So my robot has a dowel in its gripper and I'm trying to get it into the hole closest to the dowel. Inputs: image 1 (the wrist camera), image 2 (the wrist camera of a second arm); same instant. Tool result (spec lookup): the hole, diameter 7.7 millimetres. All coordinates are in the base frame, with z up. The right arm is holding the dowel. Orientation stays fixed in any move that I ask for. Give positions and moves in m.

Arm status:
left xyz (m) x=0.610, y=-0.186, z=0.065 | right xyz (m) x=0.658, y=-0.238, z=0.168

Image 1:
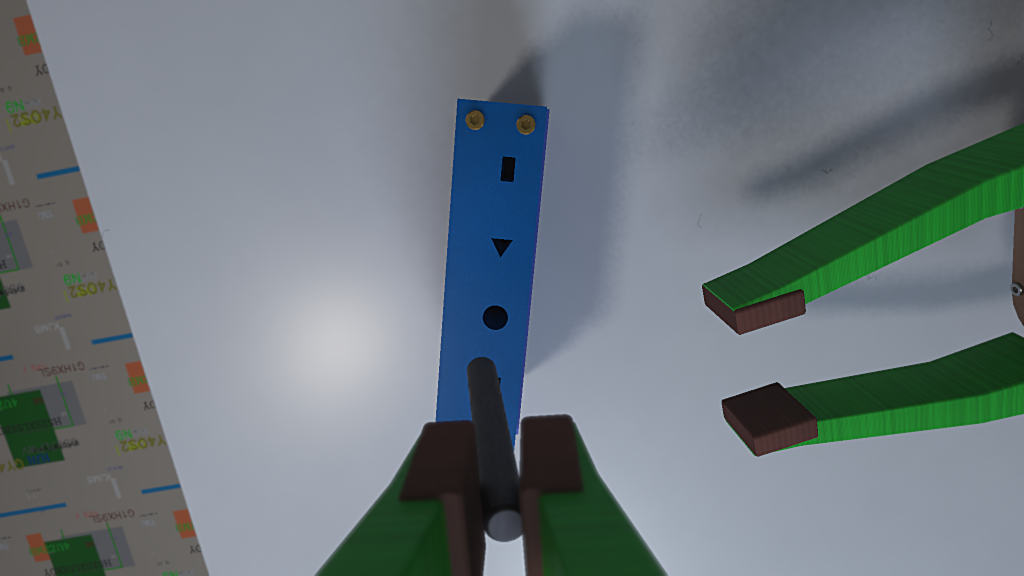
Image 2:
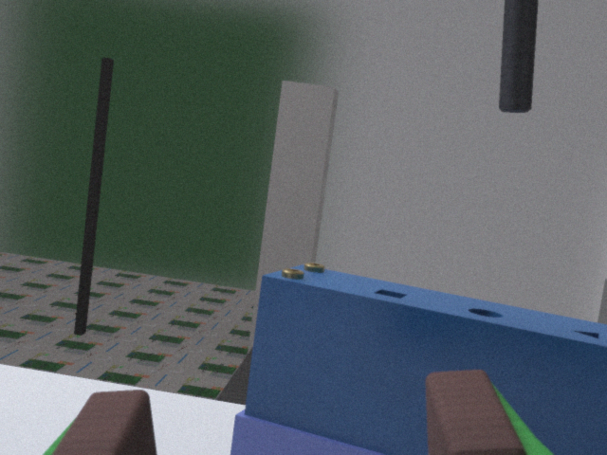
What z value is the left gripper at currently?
0.065
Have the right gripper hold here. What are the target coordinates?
x=0.658, y=-0.238, z=0.168
